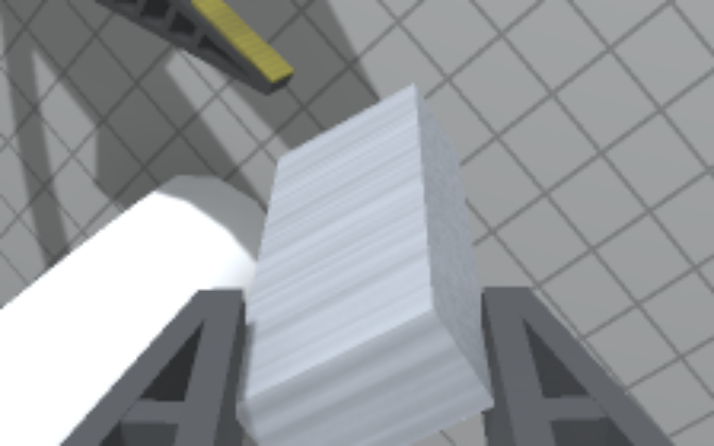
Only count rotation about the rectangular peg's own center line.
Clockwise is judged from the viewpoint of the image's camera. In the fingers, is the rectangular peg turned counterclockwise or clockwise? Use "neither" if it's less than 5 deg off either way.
counterclockwise
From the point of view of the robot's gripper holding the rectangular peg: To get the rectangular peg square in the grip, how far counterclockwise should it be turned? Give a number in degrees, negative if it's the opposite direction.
-30
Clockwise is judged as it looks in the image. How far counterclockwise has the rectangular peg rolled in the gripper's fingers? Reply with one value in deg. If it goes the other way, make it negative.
30
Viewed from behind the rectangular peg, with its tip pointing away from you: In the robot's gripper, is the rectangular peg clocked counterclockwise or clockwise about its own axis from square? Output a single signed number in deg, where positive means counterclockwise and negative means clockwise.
30
